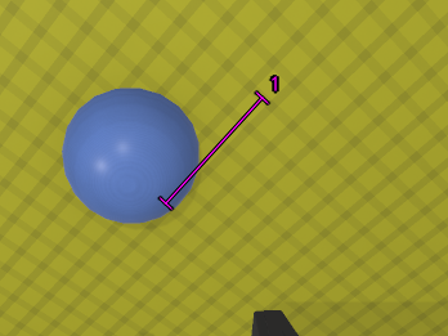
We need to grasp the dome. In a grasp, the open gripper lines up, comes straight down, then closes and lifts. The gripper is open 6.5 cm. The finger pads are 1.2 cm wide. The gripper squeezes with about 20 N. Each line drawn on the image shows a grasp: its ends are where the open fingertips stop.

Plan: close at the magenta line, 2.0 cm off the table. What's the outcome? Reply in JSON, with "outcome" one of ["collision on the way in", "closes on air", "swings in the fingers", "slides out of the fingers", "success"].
{"outcome": "collision on the way in"}
